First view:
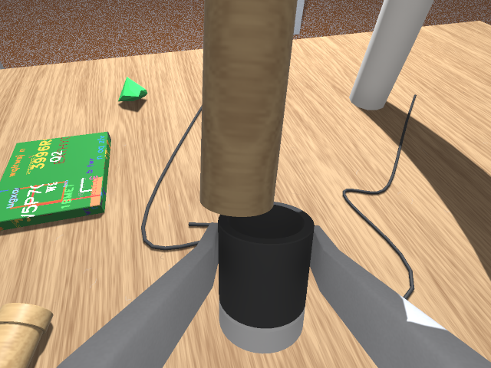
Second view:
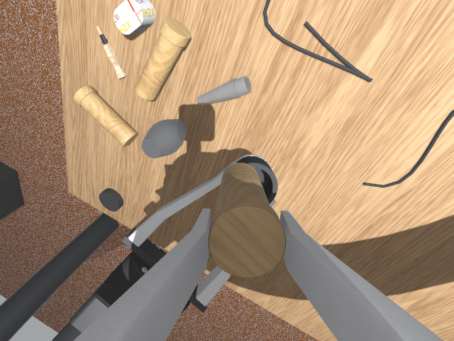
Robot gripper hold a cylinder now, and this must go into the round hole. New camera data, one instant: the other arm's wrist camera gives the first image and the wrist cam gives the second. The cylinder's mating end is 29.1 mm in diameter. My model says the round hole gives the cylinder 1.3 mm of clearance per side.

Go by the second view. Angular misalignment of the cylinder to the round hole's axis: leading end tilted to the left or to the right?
left
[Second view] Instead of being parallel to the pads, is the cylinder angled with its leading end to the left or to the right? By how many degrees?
0°
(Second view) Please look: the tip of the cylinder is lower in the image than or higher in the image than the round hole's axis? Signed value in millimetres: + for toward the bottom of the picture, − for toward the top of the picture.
-6.7
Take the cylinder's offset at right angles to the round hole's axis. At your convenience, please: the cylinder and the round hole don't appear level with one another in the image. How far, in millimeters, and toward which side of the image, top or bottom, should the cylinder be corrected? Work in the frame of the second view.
Toward the bottom, 6.7 mm
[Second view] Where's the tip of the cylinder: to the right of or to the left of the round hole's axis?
left
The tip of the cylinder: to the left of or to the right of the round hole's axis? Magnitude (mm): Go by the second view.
left, 10.2 mm
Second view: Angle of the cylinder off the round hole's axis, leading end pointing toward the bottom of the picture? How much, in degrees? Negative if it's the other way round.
-2
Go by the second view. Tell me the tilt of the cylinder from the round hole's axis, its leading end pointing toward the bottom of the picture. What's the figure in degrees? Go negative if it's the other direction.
-2
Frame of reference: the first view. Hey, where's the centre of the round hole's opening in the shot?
(265, 219)
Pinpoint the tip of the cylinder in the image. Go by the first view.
(236, 200)
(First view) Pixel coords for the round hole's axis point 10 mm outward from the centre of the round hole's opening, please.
(266, 196)
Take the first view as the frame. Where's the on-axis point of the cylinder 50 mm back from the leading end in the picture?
(246, 64)
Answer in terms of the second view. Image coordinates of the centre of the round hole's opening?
(253, 186)
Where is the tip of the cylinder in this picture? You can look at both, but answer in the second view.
(240, 181)
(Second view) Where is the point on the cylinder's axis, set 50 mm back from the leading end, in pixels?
(242, 204)
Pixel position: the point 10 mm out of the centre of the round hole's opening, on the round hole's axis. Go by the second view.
(253, 190)
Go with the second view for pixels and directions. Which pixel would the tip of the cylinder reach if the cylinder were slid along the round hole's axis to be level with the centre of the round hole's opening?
(240, 178)
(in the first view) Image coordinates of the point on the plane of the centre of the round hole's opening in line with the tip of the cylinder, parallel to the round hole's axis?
(236, 220)
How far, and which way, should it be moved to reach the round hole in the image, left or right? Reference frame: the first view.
11.9 mm right
